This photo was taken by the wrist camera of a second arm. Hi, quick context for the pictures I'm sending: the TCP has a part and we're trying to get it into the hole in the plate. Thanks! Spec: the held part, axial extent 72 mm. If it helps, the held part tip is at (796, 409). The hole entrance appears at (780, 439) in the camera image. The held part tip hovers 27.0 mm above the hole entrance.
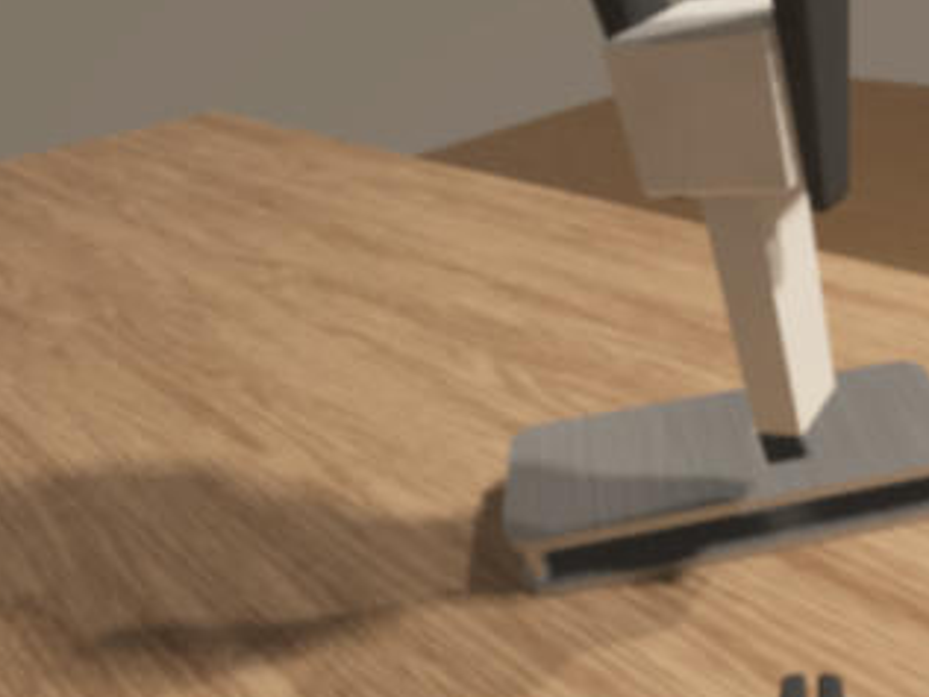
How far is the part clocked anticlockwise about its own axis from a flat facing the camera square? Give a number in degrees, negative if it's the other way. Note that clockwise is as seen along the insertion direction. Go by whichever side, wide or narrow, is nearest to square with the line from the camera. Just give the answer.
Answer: -29
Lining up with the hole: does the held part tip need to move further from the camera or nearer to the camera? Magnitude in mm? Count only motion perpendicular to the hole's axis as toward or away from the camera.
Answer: further, 32 mm
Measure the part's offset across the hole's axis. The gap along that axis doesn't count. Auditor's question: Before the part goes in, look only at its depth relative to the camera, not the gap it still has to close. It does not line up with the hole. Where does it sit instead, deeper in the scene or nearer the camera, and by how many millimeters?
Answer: Nearer the camera, 32 mm
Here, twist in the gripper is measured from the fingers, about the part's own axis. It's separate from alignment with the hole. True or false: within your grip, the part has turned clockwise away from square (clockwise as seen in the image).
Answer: False
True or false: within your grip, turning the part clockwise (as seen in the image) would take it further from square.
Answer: False
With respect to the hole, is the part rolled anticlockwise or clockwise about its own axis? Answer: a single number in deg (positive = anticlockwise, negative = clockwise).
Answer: -36
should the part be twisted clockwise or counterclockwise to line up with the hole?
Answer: counterclockwise
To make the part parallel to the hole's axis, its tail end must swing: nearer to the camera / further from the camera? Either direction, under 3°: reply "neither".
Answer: neither
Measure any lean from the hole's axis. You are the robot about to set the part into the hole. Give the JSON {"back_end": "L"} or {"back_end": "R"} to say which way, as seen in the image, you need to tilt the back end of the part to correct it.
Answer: {"back_end": "R"}
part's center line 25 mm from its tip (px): (775, 302)
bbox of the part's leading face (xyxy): [758, 385, 832, 436]
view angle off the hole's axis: 58°
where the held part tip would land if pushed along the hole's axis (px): (804, 505)
